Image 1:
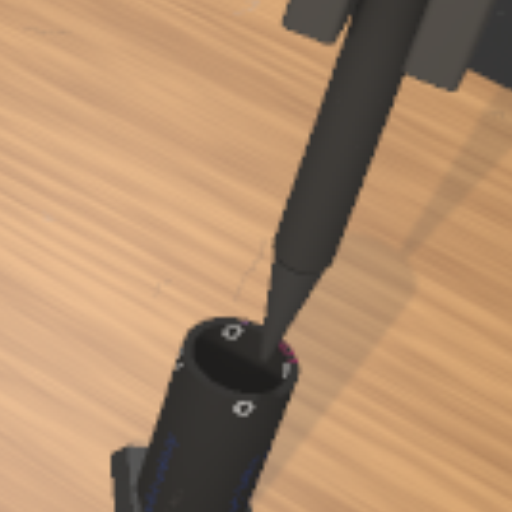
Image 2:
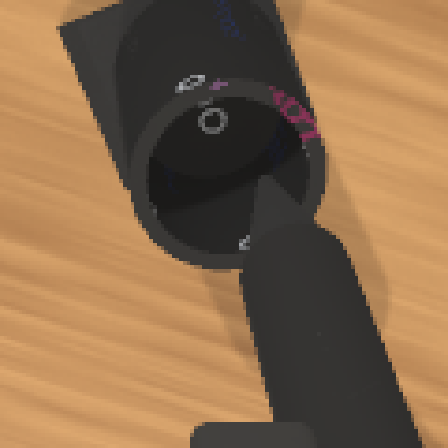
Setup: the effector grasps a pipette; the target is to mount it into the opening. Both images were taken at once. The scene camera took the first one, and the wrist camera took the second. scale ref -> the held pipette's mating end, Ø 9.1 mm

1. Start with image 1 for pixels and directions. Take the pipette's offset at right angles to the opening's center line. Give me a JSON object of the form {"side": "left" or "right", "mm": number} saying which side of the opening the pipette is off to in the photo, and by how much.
{"side": "right", "mm": 3.7}
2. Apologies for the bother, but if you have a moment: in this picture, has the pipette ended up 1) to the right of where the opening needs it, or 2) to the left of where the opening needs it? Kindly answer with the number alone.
1
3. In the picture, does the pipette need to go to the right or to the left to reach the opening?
It needs to go to the left.
